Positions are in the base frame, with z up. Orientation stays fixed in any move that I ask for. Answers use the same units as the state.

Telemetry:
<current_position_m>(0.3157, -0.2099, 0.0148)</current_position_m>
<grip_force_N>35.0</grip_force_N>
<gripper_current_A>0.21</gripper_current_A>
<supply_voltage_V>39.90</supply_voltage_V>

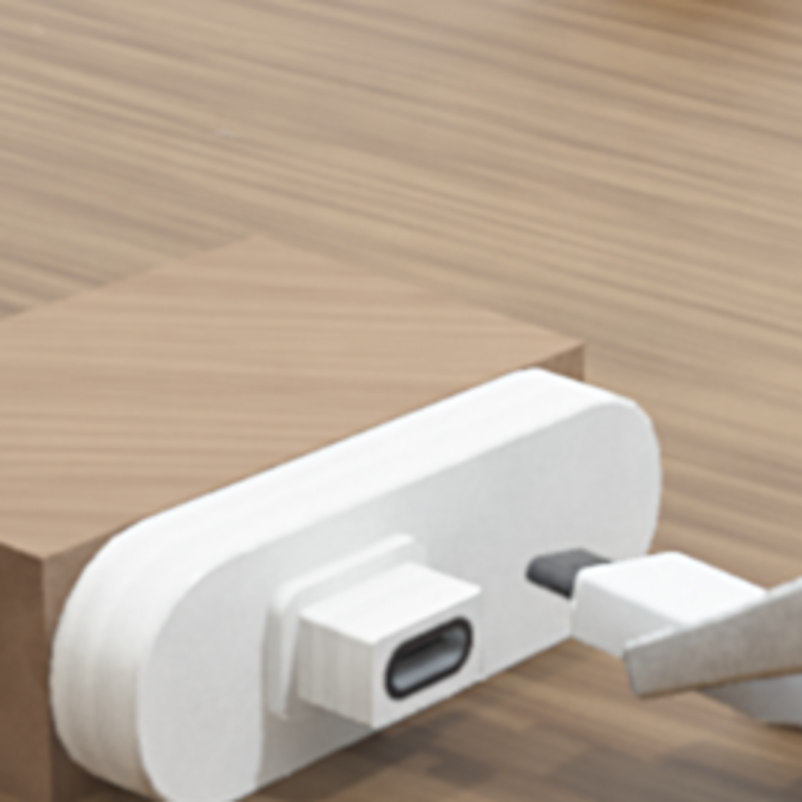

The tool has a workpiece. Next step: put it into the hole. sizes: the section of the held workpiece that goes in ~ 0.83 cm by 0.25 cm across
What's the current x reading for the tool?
0.3157
